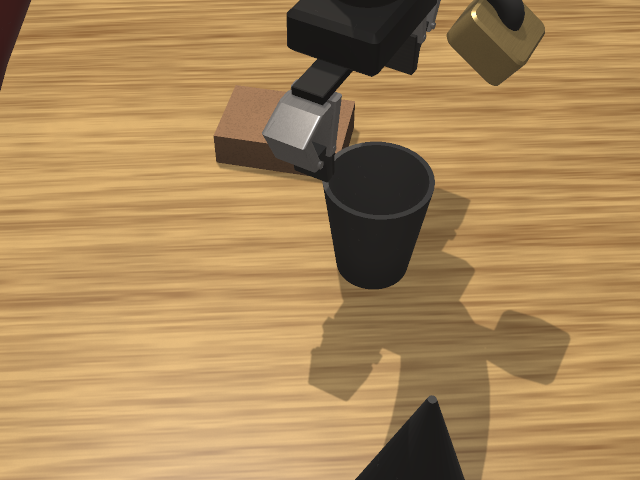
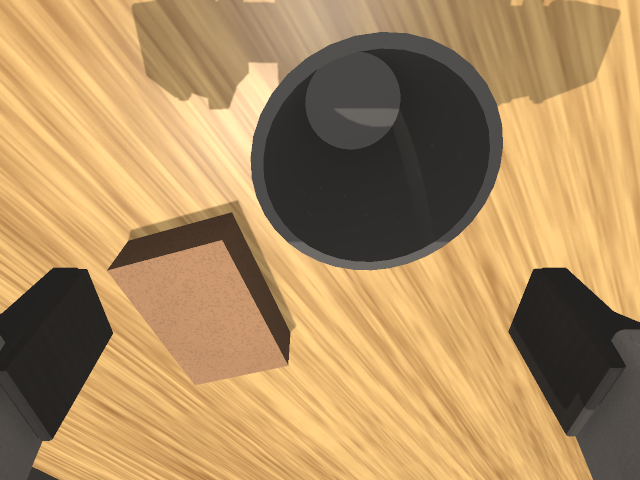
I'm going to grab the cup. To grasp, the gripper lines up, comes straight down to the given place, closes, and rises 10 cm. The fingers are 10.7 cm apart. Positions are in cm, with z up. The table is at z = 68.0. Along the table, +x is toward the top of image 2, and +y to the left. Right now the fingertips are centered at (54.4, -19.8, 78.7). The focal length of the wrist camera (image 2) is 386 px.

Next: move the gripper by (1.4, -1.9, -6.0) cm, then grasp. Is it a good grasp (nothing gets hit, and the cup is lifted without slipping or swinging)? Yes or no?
Yes
